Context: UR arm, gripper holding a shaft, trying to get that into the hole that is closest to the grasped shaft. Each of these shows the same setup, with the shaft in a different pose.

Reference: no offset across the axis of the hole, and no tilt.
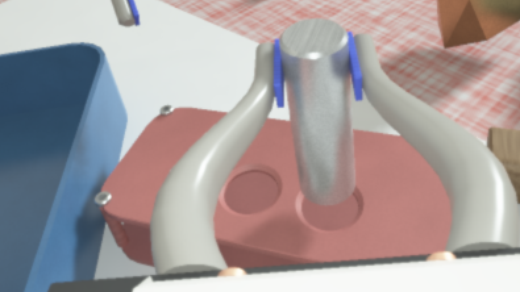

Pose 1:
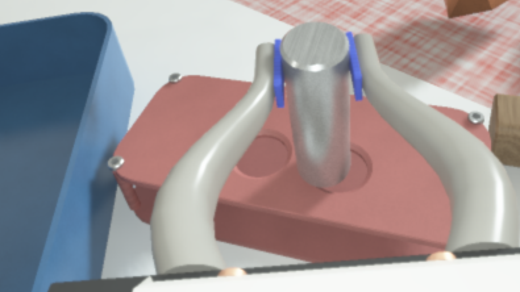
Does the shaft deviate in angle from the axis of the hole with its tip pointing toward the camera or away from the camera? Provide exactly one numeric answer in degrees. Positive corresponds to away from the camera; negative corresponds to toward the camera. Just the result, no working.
+7
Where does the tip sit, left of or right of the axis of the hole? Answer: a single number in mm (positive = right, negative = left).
-5.7
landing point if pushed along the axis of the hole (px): [323, 167]

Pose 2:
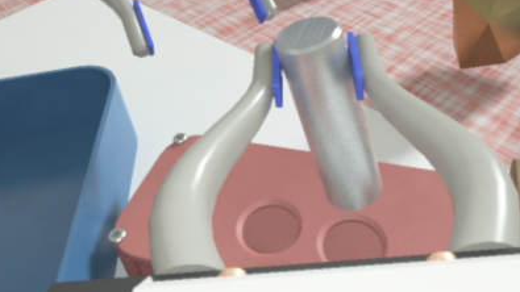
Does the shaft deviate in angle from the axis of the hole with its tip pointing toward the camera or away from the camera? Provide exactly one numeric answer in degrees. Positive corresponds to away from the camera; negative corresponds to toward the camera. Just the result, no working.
-5
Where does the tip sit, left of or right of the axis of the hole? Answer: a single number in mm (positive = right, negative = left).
+1.9
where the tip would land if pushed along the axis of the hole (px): [355, 225]

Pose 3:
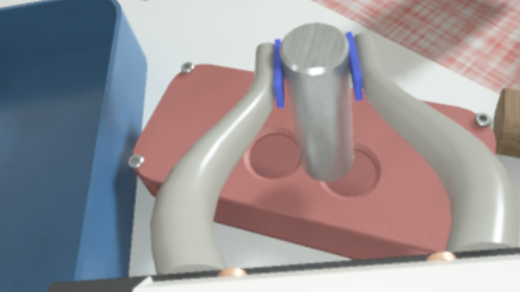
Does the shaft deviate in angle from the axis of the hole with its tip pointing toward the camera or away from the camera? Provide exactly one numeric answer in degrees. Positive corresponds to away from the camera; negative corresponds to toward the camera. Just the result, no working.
-1
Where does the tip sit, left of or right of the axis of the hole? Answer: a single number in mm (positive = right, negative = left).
-8.0
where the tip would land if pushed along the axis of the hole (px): [328, 172]

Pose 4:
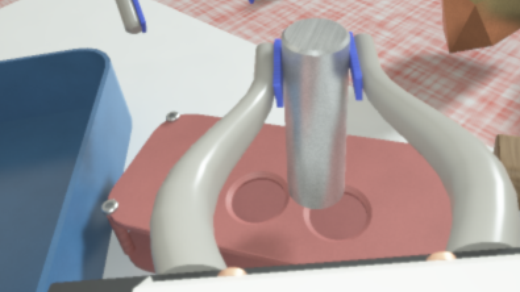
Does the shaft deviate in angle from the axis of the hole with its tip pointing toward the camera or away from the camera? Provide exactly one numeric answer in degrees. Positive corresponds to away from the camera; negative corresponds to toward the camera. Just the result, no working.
-2
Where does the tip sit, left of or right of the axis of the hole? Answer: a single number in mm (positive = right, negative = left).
-7.0
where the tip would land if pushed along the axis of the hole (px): [318, 212]

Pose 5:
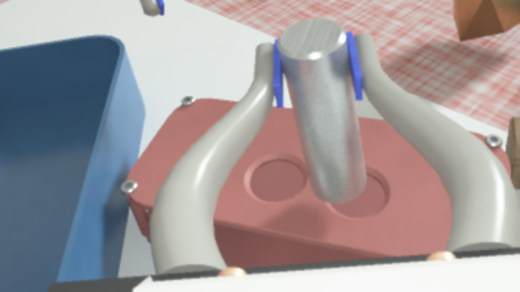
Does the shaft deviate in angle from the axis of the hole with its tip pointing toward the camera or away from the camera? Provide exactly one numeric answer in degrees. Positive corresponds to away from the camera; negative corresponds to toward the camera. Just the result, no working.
0
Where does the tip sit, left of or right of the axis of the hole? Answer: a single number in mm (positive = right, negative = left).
-6.1
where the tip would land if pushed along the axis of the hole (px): [339, 197]

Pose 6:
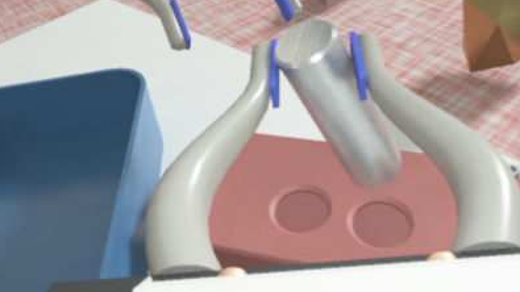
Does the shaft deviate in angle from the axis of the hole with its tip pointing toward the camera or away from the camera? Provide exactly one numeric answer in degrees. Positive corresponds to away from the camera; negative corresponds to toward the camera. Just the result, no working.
+10
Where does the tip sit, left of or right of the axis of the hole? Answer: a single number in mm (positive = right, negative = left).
-1.2
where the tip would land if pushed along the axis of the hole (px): [376, 214]

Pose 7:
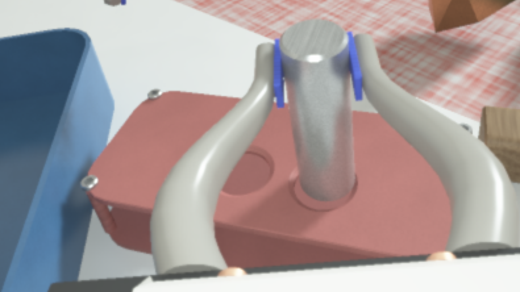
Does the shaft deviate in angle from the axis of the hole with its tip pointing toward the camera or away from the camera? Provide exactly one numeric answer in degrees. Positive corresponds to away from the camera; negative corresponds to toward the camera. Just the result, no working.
+2
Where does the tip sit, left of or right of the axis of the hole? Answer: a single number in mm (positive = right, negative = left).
+1.7
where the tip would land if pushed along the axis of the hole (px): [327, 180]
